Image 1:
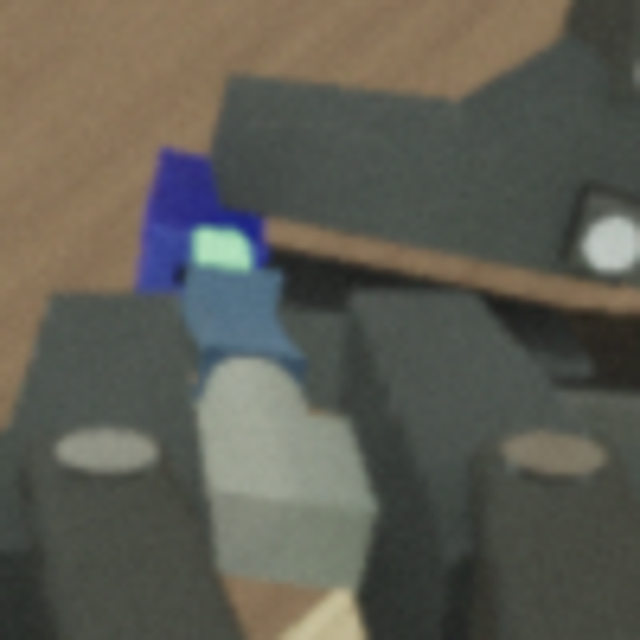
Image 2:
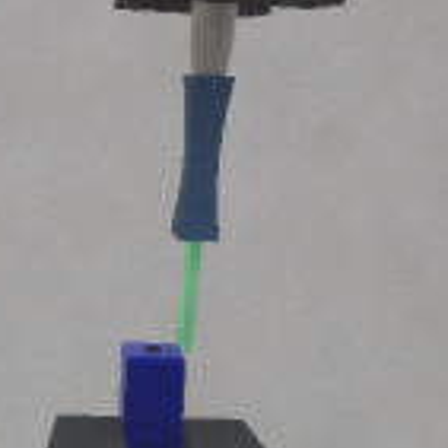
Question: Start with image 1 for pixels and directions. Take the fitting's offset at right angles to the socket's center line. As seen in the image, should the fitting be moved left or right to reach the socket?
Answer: Left

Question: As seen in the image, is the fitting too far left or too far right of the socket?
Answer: Too far right

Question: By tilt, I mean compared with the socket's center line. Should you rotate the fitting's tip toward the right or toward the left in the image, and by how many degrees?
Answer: Toward the right, 3.6°

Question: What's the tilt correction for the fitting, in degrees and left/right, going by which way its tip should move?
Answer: 3.6° right

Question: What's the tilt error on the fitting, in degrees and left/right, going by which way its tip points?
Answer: 3.6° left

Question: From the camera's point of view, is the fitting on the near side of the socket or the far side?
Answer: The near side.

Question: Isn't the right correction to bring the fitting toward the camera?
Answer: No
